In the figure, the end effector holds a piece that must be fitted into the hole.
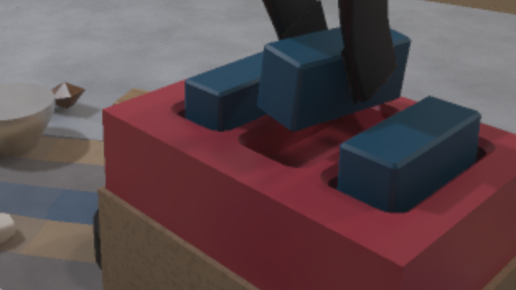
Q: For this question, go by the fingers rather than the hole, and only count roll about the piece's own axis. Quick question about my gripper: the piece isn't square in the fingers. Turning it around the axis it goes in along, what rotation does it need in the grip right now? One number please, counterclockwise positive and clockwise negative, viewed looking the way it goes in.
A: 9°

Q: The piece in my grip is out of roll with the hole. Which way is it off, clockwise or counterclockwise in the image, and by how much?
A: Clockwise, by 9°.

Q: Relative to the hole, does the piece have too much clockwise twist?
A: Yes.

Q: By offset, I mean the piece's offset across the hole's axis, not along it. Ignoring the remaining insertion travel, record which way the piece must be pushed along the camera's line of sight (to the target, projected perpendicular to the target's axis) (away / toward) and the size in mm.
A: Toward, 2.7 mm

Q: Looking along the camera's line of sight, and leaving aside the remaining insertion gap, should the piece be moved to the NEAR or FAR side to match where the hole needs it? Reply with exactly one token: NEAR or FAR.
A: NEAR

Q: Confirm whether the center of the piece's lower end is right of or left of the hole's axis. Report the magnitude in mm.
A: 1.8 mm right

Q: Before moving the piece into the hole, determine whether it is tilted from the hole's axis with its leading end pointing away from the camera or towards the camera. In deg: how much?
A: 4 deg away

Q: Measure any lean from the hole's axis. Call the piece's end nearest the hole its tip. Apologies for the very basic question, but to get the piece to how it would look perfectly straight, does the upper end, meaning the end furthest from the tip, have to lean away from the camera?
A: Yes

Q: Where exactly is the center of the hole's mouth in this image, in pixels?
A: (322, 125)

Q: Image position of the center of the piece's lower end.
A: (329, 103)

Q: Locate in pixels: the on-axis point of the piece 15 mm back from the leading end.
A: (337, 57)

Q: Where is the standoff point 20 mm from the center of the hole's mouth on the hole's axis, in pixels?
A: (325, 61)

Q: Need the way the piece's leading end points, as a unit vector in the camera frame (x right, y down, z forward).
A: [-0.06, 0.93, 0.37]

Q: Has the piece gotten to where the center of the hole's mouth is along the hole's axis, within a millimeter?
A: no

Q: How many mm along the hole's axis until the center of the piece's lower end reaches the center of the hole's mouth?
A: 5.9 mm

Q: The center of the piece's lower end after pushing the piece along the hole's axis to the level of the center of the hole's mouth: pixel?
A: (329, 121)

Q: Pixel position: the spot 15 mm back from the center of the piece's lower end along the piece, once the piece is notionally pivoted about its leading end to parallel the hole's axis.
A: (332, 55)
